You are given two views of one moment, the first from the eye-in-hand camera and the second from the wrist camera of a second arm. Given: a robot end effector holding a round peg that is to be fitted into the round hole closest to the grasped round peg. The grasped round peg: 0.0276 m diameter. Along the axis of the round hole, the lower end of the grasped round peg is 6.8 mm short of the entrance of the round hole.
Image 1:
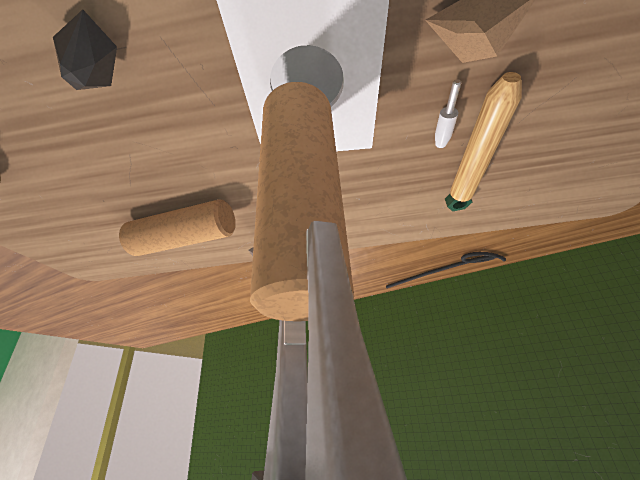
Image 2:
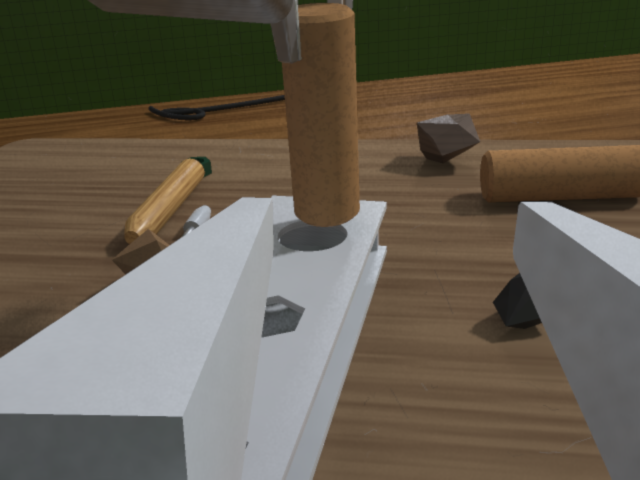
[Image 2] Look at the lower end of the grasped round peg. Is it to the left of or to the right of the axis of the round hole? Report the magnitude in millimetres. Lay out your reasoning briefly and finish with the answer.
Tip at [327, 213], round hole at [312, 234]
Gap along the axis ≈ 6.8 mm
Pushed straight in, it lands at [327, 227]
Its miss has a component of 15.8 px to the right
Scale that way ≈ 2.37 px/mm
Offset = 15.8 / 2.37 = 6.7 mm
Final answer: 6.7 mm right
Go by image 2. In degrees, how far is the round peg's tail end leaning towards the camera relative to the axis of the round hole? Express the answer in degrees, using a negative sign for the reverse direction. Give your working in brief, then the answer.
If it were straight, the round peg would be seen about 65° from end-on
It's seen about 63° from end-on
Its tail end leans 65 - 63 = 2° nearer to the camera, so its tip points further from the camera
Final answer: 2
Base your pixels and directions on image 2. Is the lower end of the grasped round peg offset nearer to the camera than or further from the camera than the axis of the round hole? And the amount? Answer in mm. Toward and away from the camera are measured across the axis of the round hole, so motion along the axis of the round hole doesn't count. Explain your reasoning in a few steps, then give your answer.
Image 2: tip at [327, 213], round hole at [312, 234]
Image 1: tip at [297, 111], round hole at [307, 84]
Let g be the gap along the axis, d the offset away from image 2's camera, and s the offset to the right in image 2
s ≈ 6.7 mm
In image 2 it looks 8.5 mm out along the axis: 0.89 g + 0.45 d - 0.01 s = 8.5
In image 1 it looks 9.8 mm out along the axis: 0.54 g + 0.8 d + 0.25 s = 9.8
Solving: g = 6.8 mm, d = 5.6 mm
Final answer: 5.6 mm further
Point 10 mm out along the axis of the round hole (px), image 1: [308, 100]
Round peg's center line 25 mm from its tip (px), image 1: [298, 154]
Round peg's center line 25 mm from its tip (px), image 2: [324, 158]
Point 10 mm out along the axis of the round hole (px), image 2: [311, 213]
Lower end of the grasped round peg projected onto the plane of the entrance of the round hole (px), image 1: [297, 101]
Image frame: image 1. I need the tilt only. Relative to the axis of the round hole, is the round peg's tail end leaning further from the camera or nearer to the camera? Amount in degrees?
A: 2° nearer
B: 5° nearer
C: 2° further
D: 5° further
A
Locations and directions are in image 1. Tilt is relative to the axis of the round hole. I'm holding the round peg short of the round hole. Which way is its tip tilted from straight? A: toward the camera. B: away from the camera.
B
